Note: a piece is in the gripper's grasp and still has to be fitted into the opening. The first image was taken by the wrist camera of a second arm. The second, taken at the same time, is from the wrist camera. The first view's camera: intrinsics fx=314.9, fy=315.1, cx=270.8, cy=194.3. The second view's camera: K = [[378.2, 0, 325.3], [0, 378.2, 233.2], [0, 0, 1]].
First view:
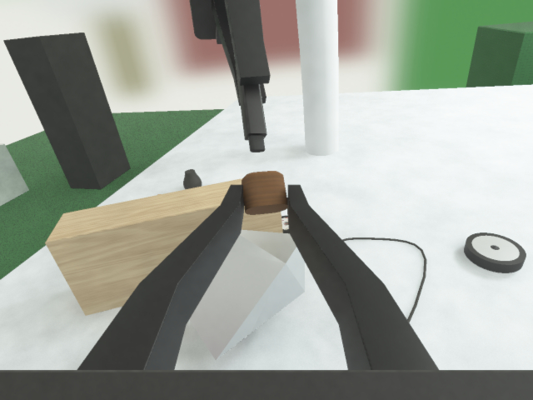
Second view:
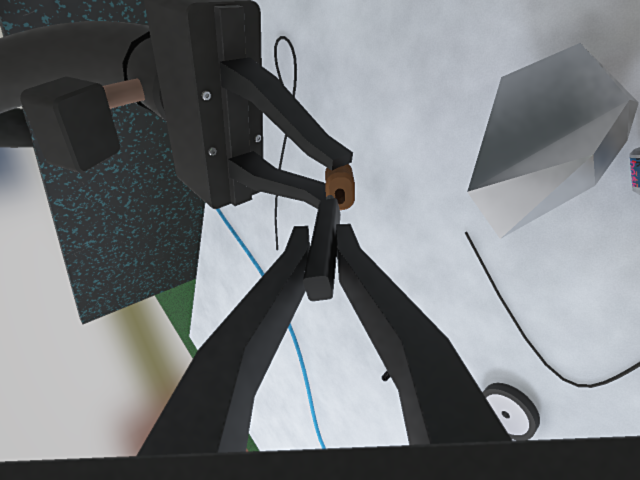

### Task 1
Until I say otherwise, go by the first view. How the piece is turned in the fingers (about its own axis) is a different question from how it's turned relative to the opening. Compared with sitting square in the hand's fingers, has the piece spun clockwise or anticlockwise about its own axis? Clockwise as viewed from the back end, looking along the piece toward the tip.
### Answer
Anticlockwise
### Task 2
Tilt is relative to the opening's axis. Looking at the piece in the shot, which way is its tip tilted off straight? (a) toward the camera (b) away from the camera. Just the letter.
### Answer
b
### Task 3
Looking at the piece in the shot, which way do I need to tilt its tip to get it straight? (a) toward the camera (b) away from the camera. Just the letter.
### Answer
a
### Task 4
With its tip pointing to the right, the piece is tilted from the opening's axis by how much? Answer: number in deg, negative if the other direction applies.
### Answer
0
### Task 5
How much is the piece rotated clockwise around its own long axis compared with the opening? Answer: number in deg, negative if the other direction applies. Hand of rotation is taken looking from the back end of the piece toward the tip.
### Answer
-10
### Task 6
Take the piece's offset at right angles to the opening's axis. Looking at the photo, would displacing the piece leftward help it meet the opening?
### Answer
No
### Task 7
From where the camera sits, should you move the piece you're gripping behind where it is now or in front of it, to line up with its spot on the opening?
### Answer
Behind
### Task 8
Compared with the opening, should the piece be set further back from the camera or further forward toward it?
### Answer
Further back
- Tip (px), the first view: (257, 150)
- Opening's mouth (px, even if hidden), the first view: (265, 175)
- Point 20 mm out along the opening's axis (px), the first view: (259, 136)
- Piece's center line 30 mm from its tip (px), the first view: (249, 90)
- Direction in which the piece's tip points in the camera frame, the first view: [0.14, 0.97, -0.22]
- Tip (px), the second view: (331, 201)
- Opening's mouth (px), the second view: (339, 196)
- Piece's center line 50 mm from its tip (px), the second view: (320, 271)
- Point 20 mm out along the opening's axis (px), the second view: (342, 217)
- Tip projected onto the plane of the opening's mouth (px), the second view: (330, 191)
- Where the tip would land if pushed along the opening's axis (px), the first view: (260, 172)
